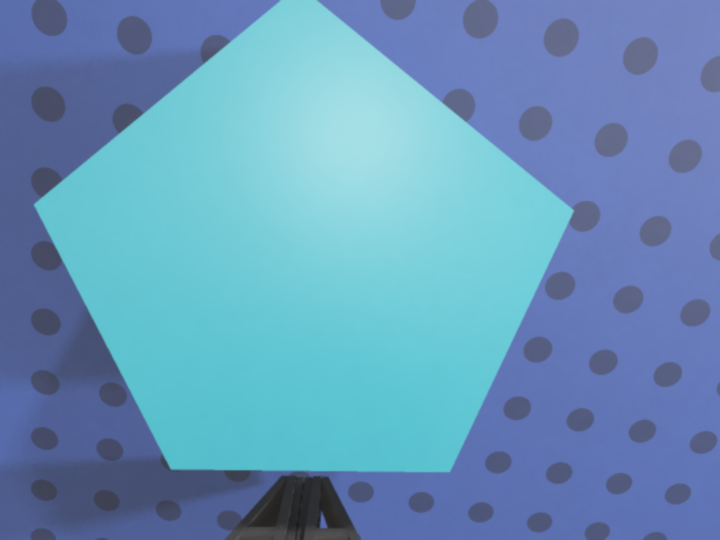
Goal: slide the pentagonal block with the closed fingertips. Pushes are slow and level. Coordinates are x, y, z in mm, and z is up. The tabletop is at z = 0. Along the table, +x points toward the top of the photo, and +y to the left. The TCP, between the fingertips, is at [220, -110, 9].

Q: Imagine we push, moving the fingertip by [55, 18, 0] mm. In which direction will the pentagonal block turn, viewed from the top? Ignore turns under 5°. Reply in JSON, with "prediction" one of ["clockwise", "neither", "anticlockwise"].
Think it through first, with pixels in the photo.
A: The push goes from [305, 491] to [190, 235].
In the photo, it goes mostly up.
The center of mass is at [318, 251]. Projected to the push's height, it's at [322, 237].
The push's line passes left of the center of mass.
Pushing up, left of the center of mass, turns it clockwise.
Answer: {"prediction": "clockwise"}

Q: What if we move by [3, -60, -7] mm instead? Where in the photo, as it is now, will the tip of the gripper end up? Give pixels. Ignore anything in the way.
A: [580, 458]
